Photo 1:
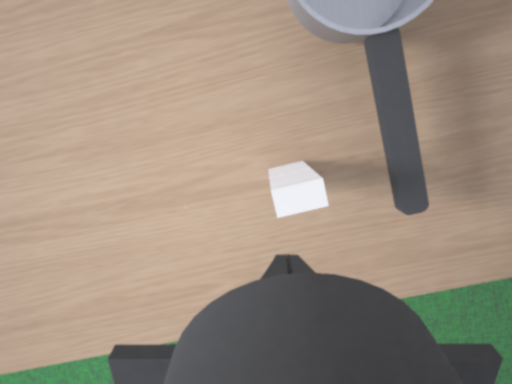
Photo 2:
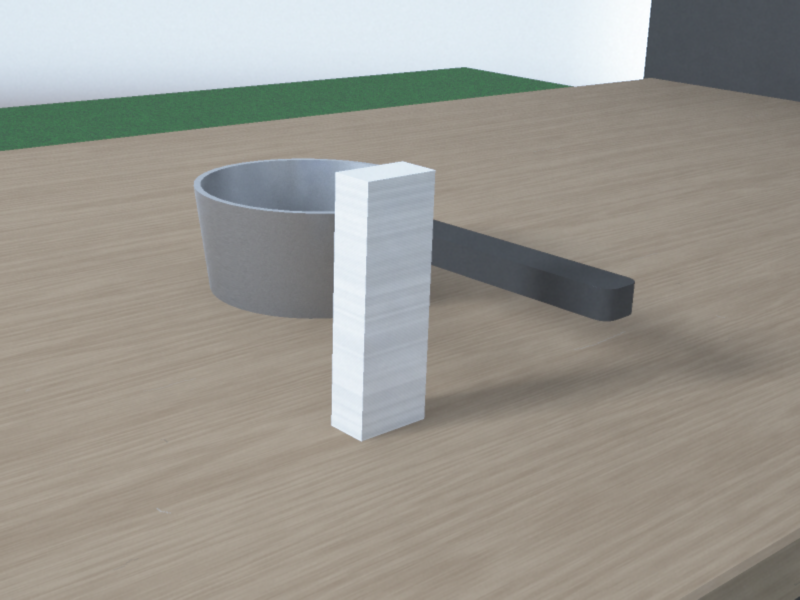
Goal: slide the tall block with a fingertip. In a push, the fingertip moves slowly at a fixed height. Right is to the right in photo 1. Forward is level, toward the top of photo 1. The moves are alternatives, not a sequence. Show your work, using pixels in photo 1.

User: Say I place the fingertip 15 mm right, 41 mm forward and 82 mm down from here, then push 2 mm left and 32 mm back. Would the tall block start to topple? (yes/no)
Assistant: Center of mass: (292, 183)
Path: (300, 153) to (296, 198)
The push is 85 mm up, and the edge of the base is 11 mm past the center of mass.
Tipping takes table friction over about 0.1, and most tables have more.
Answer: yes

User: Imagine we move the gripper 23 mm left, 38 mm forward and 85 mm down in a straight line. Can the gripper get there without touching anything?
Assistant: Path of the gripper's tip: (286, 259) to (245, 156)
Height above the table: 168 mm to 83 mm
Nothing is in the way.
Answer: Yes.

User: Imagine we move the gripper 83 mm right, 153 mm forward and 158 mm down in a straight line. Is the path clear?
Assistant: Path of the gripper's tip: (286, 259) to (375, 10)
Height above the table: 168 mm to 10 mm
After 177 mm, a finger hits the pan at (370, 43).
Answer: No.
